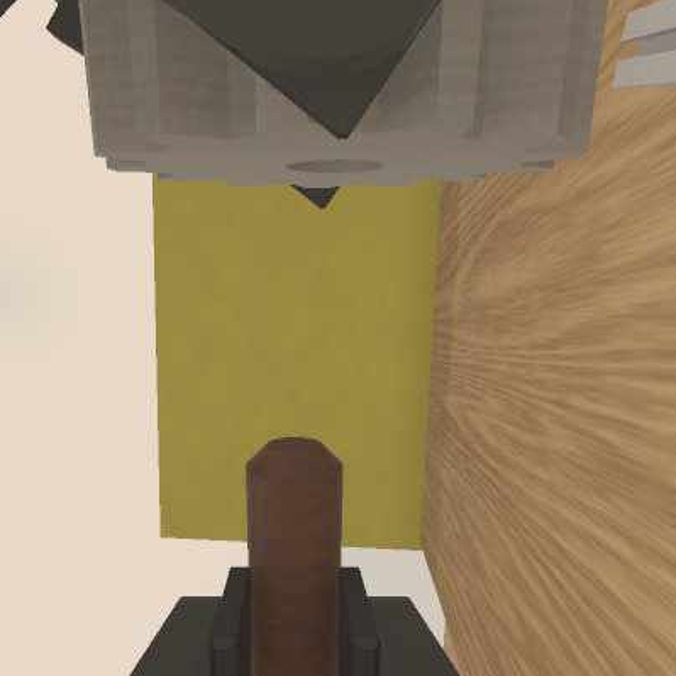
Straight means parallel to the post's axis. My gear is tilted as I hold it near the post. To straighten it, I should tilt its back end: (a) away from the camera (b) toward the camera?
a
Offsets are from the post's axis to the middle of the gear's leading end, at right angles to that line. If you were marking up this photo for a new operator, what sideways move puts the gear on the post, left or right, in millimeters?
Left, 3.9 mm
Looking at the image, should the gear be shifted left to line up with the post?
Yes
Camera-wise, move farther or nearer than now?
Nearer
